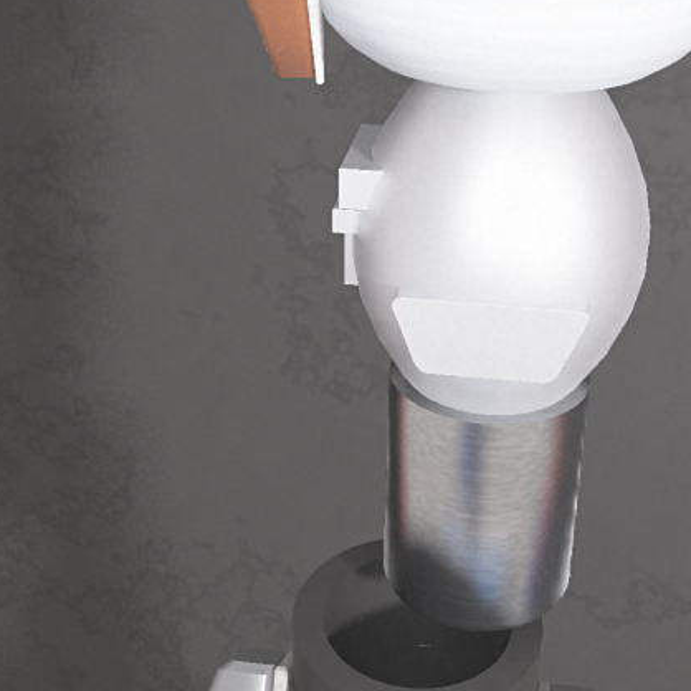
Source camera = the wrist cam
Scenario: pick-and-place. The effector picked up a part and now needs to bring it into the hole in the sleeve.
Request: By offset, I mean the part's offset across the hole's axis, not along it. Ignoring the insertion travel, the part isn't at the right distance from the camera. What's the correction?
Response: Bring it closer to the camera.

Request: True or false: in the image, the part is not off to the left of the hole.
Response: True

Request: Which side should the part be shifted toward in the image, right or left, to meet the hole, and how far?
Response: Left, 6.6 mm

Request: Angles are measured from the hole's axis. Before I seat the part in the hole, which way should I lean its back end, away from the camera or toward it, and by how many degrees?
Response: Toward the camera, by 3.1 degrees.

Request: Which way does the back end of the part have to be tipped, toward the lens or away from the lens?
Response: Toward the lens
